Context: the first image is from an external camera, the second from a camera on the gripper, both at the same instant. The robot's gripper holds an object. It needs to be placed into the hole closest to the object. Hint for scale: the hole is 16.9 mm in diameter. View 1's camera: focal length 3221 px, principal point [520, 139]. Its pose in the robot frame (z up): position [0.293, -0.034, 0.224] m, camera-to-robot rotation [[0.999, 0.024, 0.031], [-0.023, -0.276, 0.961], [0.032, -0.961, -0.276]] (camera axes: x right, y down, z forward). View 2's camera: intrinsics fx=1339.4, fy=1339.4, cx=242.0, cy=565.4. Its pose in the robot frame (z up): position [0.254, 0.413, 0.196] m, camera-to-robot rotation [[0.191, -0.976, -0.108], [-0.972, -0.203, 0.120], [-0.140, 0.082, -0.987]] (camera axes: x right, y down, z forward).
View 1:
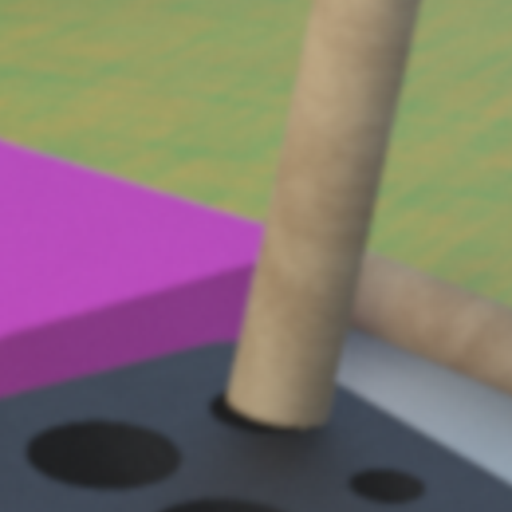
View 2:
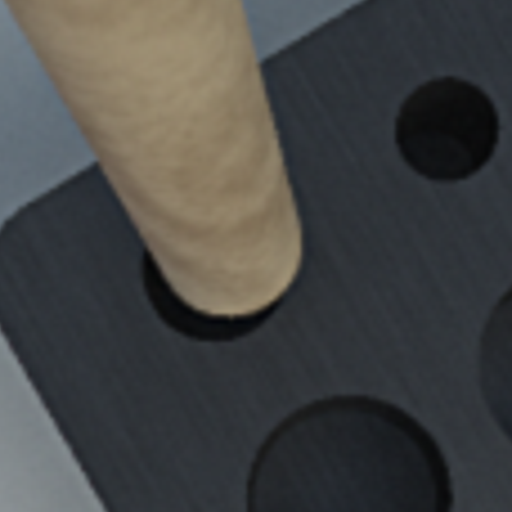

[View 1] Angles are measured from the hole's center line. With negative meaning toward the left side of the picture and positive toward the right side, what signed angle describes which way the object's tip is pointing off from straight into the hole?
-7°

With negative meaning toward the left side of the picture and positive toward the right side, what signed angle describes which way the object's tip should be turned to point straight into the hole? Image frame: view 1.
+7°

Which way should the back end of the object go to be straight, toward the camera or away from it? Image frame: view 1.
Toward the camera, by 6°.

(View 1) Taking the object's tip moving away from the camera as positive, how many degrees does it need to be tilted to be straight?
6°
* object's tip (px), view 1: [278, 406]
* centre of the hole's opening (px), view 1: [262, 409]
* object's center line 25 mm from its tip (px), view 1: [311, 256]
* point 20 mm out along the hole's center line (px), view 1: [271, 293]
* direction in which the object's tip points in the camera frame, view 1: [-0.22, 0.95, 0.23]
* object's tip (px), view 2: [230, 246]
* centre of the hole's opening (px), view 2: [215, 268]
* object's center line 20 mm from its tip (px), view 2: [201, 175]
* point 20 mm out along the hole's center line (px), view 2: [200, 229]
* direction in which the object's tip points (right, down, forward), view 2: [0.13, 0.11, 0.98]
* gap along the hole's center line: 1 mm
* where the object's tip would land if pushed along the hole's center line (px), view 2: [231, 248]
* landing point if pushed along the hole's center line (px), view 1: [277, 415]

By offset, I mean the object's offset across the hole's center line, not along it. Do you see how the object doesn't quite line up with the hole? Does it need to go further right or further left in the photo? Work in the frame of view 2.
It needs to go further left.

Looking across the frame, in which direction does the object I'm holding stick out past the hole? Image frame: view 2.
To the right.
